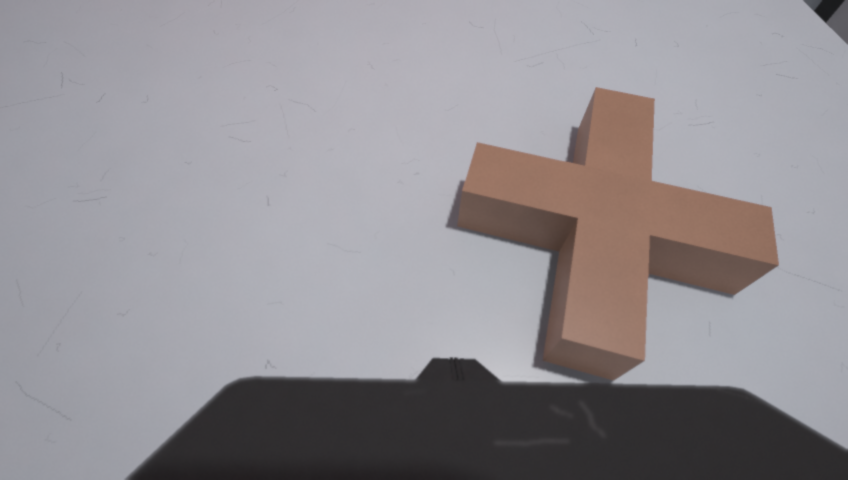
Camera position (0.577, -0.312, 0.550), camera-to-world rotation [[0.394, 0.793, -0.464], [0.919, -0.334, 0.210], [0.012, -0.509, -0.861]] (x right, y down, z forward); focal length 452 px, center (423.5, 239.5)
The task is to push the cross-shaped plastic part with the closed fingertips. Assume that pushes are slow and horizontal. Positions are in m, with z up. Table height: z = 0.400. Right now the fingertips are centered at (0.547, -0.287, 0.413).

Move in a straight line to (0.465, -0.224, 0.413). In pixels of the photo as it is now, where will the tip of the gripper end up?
(505, 124)

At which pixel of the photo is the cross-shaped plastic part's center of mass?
(603, 217)

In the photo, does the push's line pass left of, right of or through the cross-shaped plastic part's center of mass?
Left of it

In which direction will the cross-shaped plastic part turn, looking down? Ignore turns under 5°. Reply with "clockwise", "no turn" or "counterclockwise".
clockwise
